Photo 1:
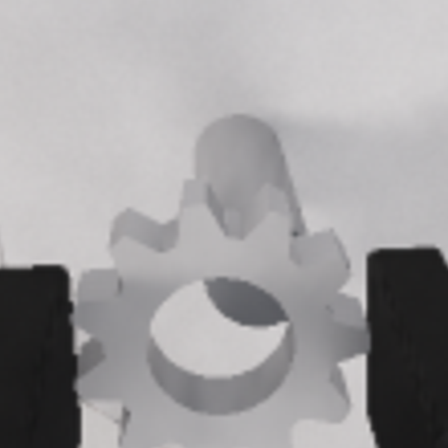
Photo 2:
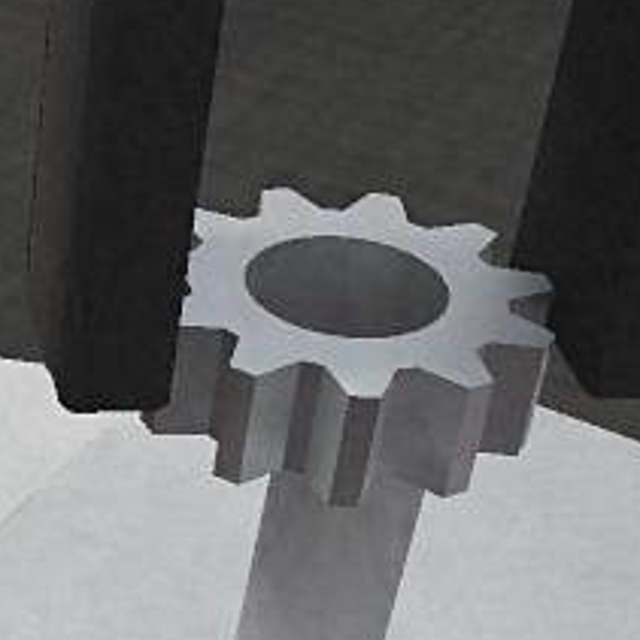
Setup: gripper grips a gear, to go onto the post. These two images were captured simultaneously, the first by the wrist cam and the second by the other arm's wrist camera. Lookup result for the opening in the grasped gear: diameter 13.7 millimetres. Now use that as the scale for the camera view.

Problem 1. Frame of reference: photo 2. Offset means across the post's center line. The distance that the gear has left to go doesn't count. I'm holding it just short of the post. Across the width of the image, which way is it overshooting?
To the left.
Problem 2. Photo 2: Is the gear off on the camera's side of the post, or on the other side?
the camera's side
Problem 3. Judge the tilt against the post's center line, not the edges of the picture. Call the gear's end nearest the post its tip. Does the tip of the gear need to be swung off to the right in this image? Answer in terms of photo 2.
No.
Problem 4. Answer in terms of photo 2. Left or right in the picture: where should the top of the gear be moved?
Right
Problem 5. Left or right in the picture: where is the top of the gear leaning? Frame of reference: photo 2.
Left
